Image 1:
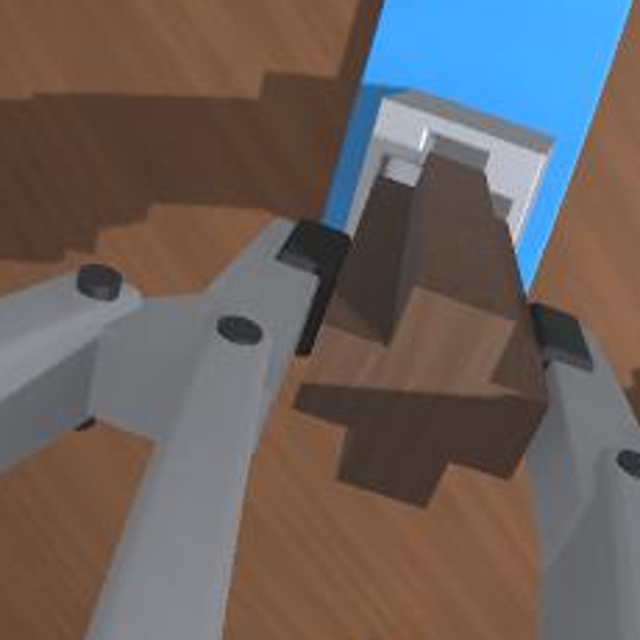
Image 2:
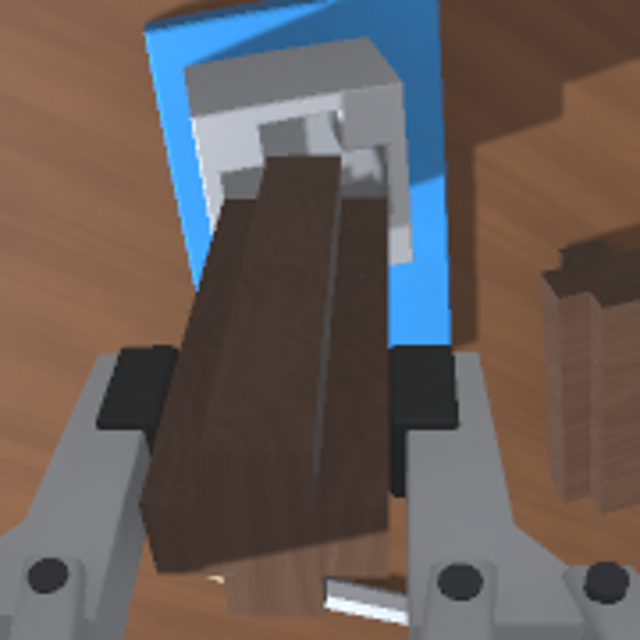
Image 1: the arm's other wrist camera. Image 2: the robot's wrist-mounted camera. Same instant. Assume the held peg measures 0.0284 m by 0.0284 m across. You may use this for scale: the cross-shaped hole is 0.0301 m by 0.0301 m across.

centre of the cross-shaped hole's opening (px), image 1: x=436, y=205
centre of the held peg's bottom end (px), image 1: x=432, y=224
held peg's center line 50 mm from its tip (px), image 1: x=425, y=329
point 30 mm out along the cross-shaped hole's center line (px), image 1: x=397, y=240
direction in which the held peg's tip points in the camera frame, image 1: [0.07, -0.36, 0.93]
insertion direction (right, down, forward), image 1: [0.30, -0.30, 0.91]
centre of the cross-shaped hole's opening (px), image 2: x=309, y=193
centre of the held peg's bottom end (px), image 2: x=307, y=228
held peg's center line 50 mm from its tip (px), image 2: x=281, y=420
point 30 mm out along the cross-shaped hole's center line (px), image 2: x=340, y=274
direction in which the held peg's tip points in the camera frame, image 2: [0.00, -0.67, 0.75]
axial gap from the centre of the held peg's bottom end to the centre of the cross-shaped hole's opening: 13.3 mm
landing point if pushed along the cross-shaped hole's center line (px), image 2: x=295, y=195
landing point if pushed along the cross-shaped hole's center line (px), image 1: x=447, y=210

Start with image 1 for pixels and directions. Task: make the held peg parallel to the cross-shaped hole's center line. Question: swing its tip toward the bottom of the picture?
yes

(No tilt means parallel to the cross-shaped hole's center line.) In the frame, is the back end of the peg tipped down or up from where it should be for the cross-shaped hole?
down

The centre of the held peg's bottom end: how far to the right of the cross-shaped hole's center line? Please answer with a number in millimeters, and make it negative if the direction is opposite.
2.4

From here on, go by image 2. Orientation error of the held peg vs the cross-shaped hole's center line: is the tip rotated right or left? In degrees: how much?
right, 14°

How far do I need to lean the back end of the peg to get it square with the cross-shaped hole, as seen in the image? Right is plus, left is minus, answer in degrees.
14°
